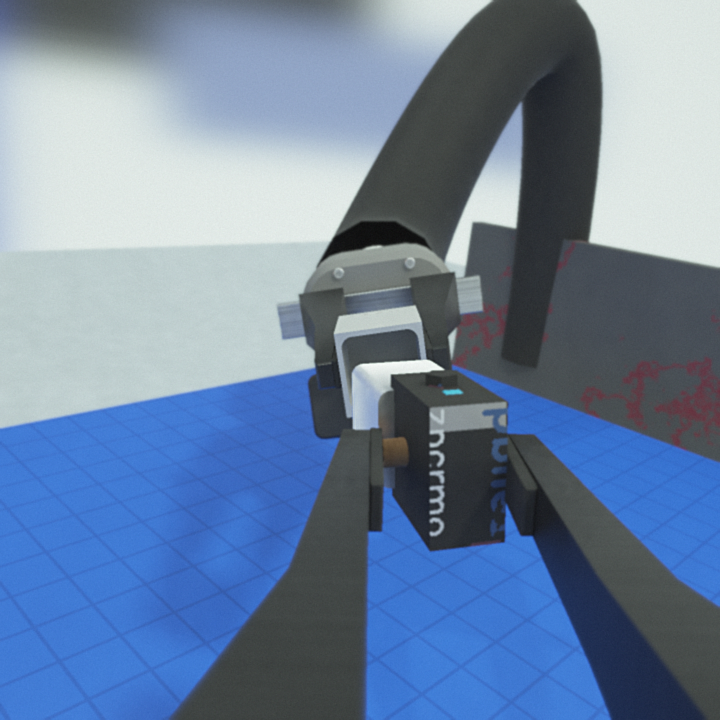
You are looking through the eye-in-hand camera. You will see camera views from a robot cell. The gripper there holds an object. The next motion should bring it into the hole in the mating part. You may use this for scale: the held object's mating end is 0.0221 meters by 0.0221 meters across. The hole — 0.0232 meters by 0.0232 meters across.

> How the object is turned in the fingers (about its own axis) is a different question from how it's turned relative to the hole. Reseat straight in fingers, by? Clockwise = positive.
+2.6°
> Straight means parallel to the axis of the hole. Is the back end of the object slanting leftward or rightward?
It slants rightward.
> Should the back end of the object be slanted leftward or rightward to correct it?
It should be slanted leftward.
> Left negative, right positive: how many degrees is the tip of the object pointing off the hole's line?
-13.1°
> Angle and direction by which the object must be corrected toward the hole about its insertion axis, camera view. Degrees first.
7.3° counterclockwise
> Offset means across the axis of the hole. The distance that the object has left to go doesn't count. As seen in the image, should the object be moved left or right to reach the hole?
Left
